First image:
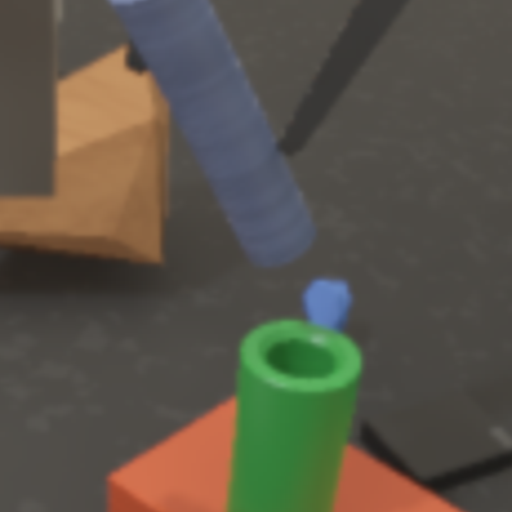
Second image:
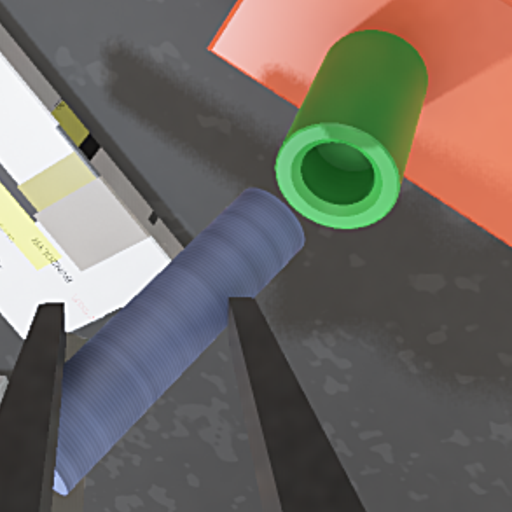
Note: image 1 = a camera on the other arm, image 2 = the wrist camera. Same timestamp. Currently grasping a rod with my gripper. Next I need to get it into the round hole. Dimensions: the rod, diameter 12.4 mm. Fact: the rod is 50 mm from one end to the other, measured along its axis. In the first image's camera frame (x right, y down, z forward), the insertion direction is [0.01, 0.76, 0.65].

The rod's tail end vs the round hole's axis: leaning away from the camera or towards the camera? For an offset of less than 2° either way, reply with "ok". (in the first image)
Towards

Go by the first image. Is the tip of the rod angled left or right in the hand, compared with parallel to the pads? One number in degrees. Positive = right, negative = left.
45

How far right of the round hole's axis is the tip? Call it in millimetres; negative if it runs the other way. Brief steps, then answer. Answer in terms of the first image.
Tip at [280, 240], round hole at [302, 352]
Gap along the axis ≈ 19.2 mm
Pushed straight in, it lands at [270, 336]
Its miss has a component of 33.5 px left
Scale that way ≈ 5.71 px/mm
Offset = 33.5 / 5.71 = 5.9 mm
Final answer: -5.9

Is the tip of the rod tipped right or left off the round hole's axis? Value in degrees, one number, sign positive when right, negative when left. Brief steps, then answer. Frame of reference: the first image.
Tip at [280, 240]
30 mm back along its center line: [208, 94]
If it were straight, that would be at [296, 69]
The difference has a component of 83.2 px left
At about 6.65 px/mm, that's 83.2 / 6.65 = 12.5 mm
Its tail end leans asin(12.5 / 30) = 25° that way, so its tip points right
Final answer: 25

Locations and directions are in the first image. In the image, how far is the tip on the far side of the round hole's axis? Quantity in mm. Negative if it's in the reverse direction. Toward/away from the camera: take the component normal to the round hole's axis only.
3.8

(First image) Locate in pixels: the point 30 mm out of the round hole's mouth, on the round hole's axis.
[321, 196]

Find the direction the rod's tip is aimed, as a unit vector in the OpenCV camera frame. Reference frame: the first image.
[0.46, 0.61, 0.64]

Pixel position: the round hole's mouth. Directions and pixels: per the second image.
[335, 178]

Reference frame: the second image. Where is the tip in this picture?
[272, 219]

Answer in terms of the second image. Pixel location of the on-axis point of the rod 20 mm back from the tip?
[187, 304]

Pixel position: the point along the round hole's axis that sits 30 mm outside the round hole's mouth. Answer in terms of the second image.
[294, 287]

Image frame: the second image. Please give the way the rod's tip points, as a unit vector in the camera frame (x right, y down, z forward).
[0.69, -0.56, 0.46]

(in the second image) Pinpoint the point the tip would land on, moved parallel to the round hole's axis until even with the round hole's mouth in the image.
[300, 156]

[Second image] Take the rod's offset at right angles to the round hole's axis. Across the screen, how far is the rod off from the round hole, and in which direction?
6.9 mm to the left

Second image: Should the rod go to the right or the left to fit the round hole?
It should go to the right.
